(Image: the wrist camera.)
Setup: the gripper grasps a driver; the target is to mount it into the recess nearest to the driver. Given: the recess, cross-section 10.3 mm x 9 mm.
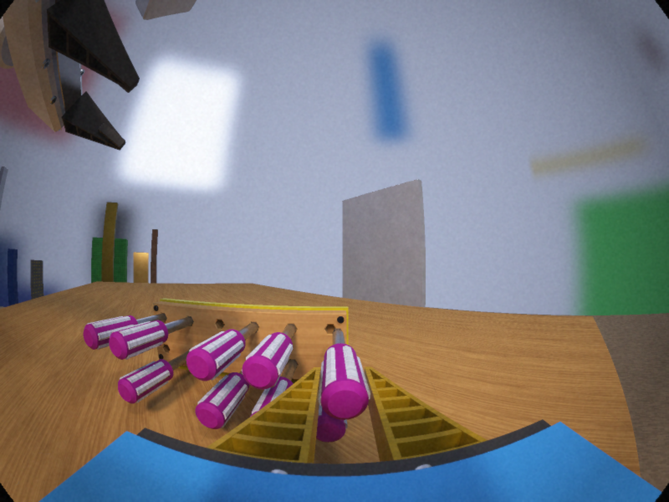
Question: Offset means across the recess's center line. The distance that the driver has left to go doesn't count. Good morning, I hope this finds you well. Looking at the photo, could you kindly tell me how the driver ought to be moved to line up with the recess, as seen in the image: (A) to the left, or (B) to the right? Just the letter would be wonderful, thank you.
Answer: A
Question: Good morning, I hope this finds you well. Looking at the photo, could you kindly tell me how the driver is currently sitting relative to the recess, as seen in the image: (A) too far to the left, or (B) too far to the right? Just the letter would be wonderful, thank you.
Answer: B
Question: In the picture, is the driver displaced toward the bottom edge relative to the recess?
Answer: No
